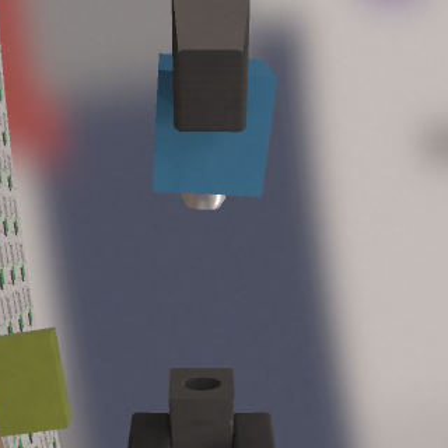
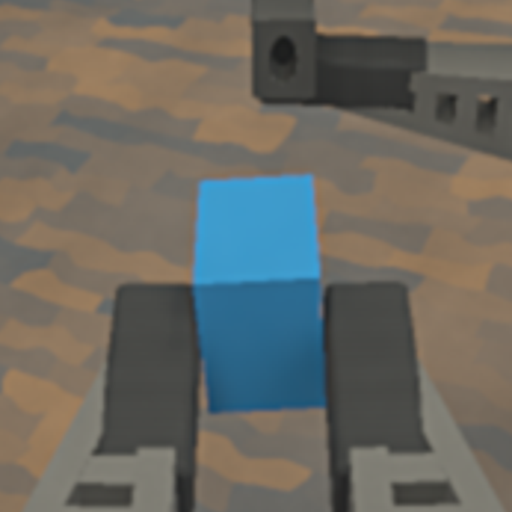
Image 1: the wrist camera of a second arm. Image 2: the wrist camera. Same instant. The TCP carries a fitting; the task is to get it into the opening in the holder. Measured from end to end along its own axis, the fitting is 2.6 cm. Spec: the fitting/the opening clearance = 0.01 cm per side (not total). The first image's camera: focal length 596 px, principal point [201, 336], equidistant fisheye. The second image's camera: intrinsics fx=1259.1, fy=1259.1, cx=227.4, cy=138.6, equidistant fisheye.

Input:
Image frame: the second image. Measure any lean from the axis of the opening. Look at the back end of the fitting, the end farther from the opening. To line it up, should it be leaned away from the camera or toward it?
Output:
Away

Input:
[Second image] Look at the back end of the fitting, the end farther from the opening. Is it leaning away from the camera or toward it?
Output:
Toward it

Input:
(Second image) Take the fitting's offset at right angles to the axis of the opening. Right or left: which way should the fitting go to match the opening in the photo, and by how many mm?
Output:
Right, 3.6 mm

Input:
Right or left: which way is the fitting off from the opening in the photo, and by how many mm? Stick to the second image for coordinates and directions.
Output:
Left, 3.6 mm

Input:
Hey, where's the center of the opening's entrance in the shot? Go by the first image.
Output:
[201, 383]

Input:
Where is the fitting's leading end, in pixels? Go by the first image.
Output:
[202, 206]

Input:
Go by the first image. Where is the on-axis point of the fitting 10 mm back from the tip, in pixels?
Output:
[207, 153]

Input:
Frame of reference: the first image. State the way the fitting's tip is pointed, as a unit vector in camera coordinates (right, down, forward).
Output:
[-0.08, 0.78, 0.62]

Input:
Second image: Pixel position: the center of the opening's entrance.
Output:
[283, 59]

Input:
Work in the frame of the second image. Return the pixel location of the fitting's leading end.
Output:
[260, 217]

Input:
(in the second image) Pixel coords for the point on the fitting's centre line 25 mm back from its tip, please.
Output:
[261, 344]

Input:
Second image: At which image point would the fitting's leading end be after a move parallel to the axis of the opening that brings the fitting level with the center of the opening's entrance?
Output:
[259, 58]

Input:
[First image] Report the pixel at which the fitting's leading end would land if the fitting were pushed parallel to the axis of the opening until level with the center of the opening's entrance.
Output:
[202, 372]

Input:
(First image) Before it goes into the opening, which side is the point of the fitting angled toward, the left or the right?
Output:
It's angled toward the left.

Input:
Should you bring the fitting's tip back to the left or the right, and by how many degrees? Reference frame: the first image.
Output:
The right, 4°
